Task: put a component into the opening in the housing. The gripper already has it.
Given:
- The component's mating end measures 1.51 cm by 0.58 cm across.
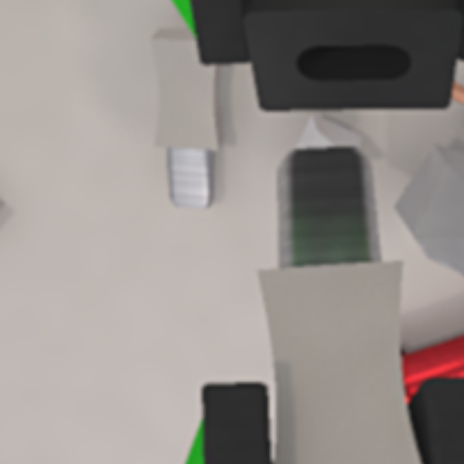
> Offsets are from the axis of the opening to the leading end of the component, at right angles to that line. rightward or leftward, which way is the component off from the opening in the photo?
leftward
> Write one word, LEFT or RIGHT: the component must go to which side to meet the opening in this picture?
RIGHT
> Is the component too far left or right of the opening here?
left
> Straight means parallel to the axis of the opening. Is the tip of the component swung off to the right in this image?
No.
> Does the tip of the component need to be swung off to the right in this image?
Yes.
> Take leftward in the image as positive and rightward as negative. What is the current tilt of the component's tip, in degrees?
4°
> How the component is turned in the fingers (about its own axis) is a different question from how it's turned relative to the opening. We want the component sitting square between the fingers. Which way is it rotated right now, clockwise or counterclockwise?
Right now it's rotated counterclockwise, by 9°.
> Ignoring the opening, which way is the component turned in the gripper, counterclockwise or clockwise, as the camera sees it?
It's turned counterclockwise in the gripper.
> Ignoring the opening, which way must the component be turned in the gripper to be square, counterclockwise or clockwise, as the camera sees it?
It must be turned clockwise in the gripper.
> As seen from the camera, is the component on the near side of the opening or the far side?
far
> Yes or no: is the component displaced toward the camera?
No
